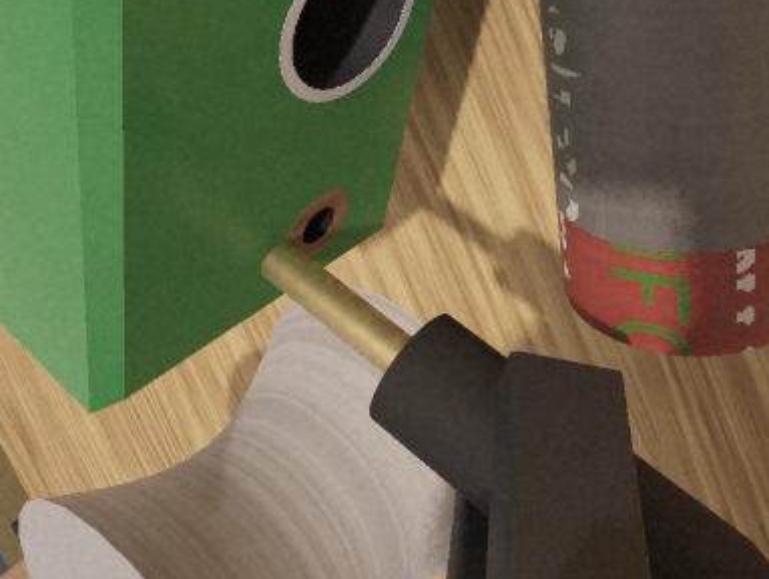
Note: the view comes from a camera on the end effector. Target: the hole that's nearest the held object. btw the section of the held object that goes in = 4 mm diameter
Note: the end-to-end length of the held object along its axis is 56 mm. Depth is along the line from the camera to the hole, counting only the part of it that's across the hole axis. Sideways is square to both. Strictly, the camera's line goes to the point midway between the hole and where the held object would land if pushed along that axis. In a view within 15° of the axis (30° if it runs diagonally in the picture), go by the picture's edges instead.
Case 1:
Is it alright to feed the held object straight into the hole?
Not yet. Shift the held object 5 mm toward the top of the picture and 3 mm further from the camera. Then slide it straight in.
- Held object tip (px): [273, 255]
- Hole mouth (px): [318, 225]
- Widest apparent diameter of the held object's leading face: 30 px
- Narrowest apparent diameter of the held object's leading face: 14 px
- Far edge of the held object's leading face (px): [279, 259]
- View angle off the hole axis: 62°
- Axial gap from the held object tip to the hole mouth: 0 mm
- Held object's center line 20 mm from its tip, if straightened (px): [429, 379]
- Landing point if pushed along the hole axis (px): [272, 254]
